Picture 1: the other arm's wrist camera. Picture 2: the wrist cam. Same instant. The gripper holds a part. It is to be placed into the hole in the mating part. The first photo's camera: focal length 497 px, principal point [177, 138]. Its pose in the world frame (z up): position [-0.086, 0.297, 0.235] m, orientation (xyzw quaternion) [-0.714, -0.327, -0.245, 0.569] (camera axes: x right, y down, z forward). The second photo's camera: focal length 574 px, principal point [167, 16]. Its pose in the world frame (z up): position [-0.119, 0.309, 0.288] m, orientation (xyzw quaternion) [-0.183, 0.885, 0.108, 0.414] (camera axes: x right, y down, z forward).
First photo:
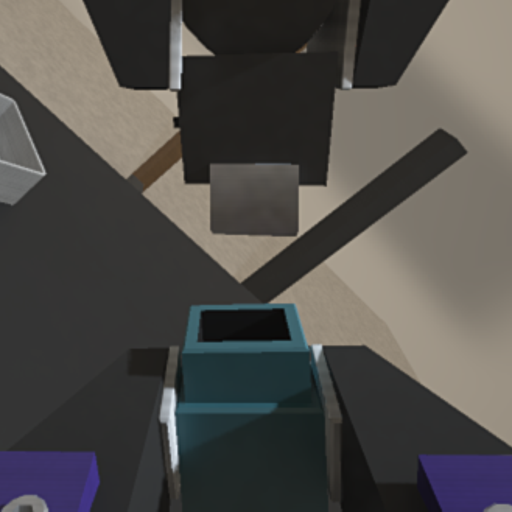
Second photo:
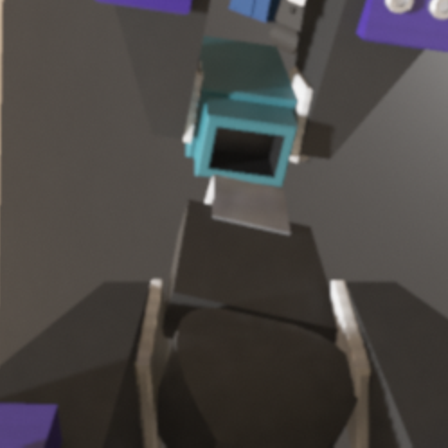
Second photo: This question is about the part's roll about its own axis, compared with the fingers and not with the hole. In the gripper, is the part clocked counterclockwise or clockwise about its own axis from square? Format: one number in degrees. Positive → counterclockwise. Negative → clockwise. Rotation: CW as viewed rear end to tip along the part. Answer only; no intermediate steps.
-17
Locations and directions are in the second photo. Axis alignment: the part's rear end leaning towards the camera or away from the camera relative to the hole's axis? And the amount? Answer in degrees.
2 degrees away
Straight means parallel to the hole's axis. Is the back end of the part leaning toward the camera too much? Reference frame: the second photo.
No
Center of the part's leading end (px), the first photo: [254, 228]
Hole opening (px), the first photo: [242, 324]
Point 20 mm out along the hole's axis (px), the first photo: [235, 199]
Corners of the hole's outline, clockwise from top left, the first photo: [200, 310], [284, 308], [292, 340], [196, 342]
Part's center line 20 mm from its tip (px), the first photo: [254, 94]
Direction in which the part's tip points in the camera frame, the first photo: [0.01, 1.00, 0.07]
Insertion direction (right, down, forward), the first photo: [0.07, 0.99, 0.13]
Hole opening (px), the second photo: [246, 152]
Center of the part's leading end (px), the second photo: [241, 199]
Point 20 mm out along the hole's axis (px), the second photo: [259, 221]
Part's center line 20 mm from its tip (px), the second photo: [246, 297]
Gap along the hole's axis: 15.5 mm
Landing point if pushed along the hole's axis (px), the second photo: [233, 149]
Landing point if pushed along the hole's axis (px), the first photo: [259, 325]
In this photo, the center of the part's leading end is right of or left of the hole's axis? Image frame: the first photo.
Right
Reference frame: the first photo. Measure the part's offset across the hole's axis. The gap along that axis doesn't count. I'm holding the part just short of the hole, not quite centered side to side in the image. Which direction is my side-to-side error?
Rightward.
